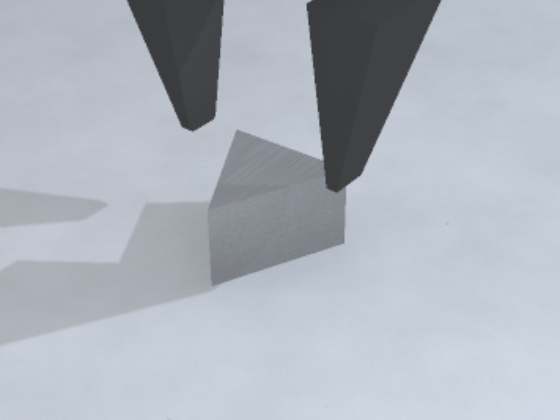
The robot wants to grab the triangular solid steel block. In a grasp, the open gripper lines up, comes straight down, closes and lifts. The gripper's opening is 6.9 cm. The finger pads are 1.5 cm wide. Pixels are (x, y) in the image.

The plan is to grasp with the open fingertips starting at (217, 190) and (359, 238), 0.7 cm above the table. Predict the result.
It's held firmly, and lifts cleanly.
